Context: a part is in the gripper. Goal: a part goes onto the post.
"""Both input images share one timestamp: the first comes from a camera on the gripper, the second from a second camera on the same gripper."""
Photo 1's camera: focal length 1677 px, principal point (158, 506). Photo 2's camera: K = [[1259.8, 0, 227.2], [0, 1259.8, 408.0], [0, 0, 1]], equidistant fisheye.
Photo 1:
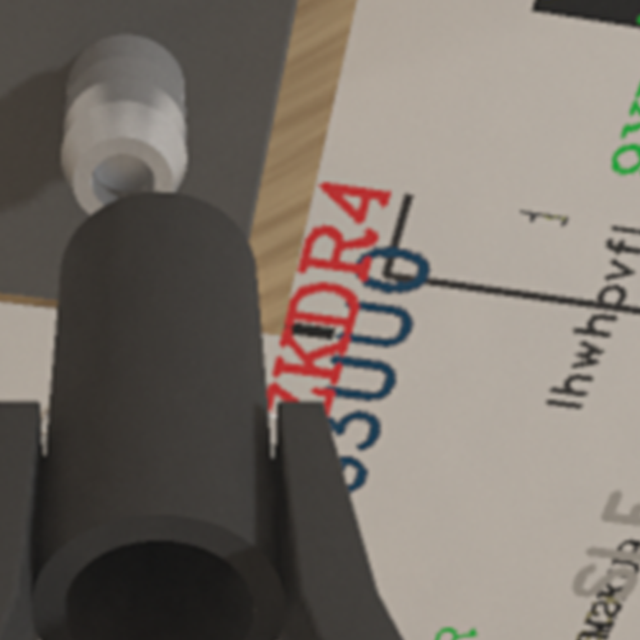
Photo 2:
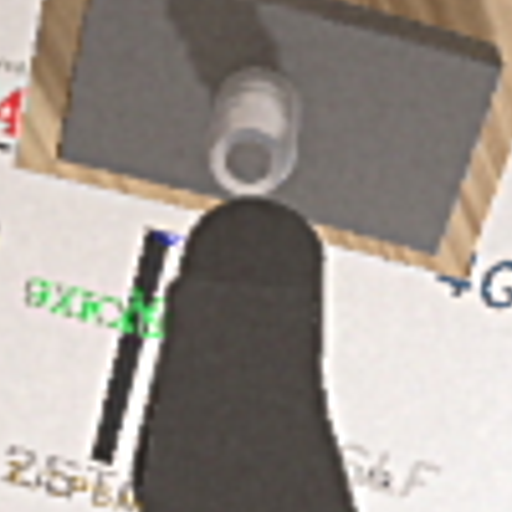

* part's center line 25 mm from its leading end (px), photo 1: (158, 414)
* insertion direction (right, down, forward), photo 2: [0.08, -0.56, 0.82]
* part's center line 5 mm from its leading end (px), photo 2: (251, 278)
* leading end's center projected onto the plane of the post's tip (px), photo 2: (263, 188)
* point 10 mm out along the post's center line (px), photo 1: (121, 224)
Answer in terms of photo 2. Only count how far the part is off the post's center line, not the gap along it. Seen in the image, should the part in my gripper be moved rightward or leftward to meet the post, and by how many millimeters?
Leftward, 3.1 mm
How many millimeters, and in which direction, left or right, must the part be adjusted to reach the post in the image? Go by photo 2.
3.1 mm, left
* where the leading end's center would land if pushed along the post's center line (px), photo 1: (158, 160)
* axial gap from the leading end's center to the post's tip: 26.7 mm
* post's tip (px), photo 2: (248, 162)
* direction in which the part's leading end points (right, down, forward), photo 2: [0.08, -0.56, 0.82]
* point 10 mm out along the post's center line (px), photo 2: (244, 187)
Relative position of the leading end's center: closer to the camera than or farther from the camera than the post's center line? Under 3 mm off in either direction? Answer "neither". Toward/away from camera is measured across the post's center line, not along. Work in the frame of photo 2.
farther
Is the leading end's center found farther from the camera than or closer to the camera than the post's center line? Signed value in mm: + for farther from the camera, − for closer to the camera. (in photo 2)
4.3
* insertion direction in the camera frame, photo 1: [0.00, -0.64, 0.77]
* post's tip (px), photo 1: (123, 182)
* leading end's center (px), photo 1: (158, 277)
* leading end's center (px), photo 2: (253, 262)
